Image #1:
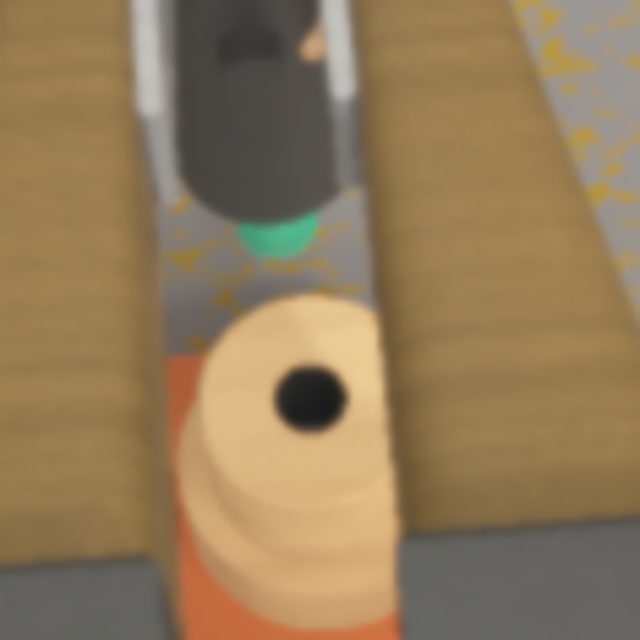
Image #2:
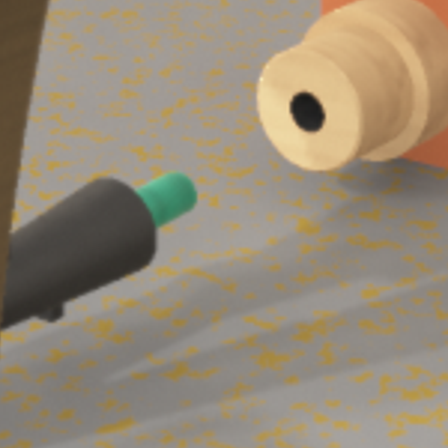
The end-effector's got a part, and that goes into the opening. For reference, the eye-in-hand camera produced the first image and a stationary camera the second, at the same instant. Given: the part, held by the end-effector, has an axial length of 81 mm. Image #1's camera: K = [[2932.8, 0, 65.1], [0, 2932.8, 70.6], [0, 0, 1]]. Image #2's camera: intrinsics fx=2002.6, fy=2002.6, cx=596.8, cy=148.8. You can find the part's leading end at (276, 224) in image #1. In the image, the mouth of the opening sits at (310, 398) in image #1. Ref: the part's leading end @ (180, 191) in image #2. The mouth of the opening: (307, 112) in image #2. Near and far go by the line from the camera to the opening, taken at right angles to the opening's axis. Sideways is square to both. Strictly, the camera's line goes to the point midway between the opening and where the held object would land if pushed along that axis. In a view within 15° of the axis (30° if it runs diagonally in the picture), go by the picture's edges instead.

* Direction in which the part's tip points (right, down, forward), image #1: [0.12, 0.50, 0.86]
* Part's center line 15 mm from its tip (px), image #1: (260, 96)
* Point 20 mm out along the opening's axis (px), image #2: (195, 166)
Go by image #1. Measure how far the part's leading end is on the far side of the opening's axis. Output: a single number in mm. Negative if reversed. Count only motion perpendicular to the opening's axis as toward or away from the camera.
1
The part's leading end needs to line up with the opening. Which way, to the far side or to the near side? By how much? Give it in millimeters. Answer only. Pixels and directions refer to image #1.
1 mm to the near side
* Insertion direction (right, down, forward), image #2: [0.48, -0.31, 0.82]
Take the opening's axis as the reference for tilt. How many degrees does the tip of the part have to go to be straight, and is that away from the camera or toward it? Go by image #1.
2°, away from the camera
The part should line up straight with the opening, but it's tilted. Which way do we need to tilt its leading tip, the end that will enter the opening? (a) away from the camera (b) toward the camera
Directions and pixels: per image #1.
a
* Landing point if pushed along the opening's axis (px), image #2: (313, 124)
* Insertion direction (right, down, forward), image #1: [0.12, 0.47, 0.87]
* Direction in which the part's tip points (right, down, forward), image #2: [0.47, -0.33, 0.82]
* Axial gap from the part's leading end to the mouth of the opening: 23 mm
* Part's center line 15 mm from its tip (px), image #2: (82, 244)
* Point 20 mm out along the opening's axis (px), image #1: (296, 269)
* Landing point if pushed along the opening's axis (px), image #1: (296, 379)
